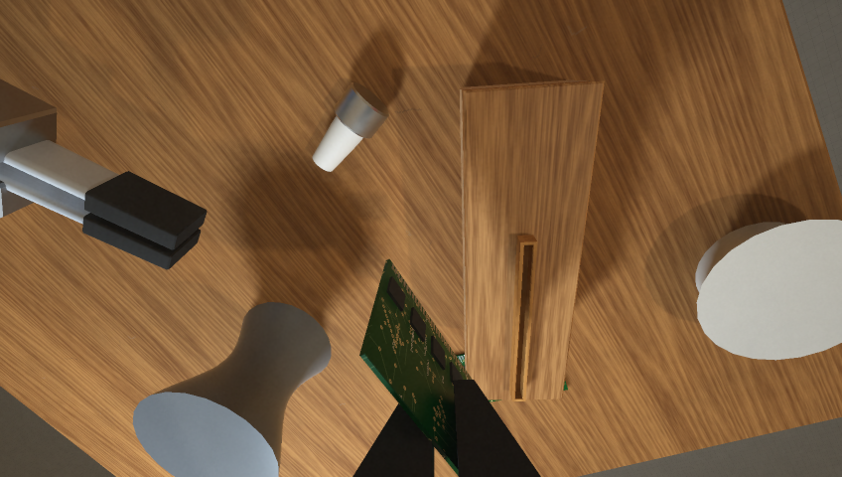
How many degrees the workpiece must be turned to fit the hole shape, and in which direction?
26° clockwise
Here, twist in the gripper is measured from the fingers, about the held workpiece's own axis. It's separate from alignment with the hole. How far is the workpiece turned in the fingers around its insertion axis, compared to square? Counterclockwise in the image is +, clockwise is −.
26°
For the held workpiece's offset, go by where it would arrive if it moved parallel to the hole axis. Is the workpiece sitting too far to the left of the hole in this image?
Yes
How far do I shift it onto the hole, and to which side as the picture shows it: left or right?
33.8 mm to the right
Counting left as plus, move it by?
-33.8 mm
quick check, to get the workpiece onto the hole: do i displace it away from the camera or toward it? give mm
away from the camera, 18.0 mm
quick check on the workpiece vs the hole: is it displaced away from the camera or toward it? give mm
toward the camera, 18.0 mm
